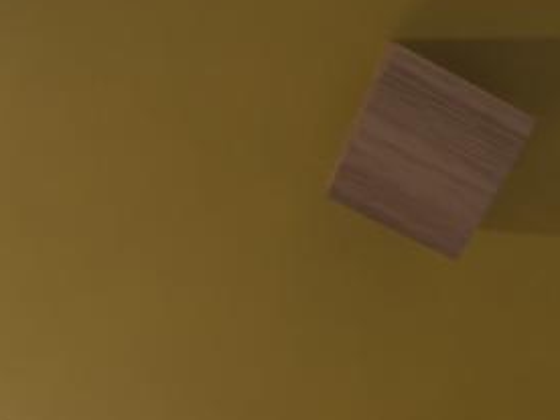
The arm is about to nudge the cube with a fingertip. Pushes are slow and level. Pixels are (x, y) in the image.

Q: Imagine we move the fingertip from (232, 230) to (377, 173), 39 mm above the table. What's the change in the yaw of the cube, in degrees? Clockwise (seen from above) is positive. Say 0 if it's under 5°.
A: 0
